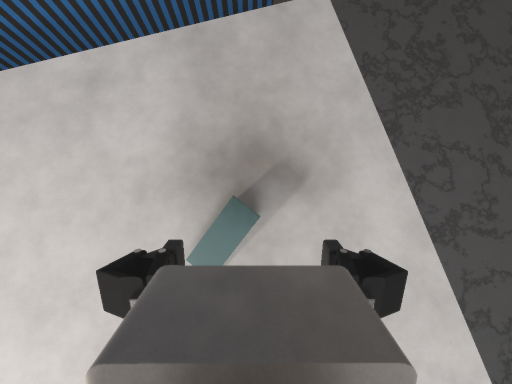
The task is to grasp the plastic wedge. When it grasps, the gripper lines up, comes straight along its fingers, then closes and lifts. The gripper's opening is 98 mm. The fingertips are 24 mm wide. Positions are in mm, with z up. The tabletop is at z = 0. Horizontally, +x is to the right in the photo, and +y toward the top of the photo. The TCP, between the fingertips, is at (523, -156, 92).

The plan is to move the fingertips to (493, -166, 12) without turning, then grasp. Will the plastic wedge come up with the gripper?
No

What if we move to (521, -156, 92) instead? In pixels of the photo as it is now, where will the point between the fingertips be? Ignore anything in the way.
(249, 256)

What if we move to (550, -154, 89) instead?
(290, 252)

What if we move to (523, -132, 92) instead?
(253, 221)

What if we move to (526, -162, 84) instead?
(257, 262)

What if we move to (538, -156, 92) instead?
(274, 256)

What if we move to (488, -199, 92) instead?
(201, 321)

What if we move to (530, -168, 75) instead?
(262, 269)
